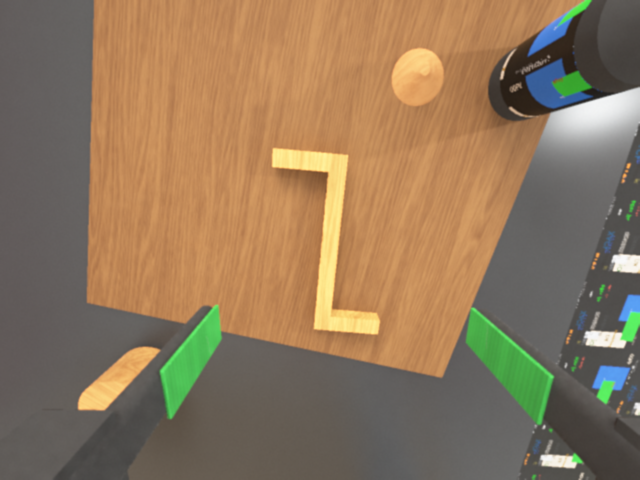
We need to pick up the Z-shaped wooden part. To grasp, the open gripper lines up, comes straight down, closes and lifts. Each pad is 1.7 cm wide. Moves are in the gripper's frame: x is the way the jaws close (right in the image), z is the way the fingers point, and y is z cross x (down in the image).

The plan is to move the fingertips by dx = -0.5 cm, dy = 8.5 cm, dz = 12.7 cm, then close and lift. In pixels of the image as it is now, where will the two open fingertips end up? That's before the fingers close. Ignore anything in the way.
(270, 329) and (380, 330)

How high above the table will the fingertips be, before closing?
0.6 cm

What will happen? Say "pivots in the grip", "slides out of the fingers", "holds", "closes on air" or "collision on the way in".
slides out of the fingers

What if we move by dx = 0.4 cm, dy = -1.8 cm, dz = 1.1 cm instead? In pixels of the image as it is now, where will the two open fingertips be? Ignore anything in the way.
(235, 274) and (470, 277)

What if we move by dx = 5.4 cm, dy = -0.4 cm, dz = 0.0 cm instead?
(341, 314) and (593, 317)

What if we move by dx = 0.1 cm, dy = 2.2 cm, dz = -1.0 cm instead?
(218, 381) and (475, 385)

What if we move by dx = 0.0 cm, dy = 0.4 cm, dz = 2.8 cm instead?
(240, 300) and (439, 302)
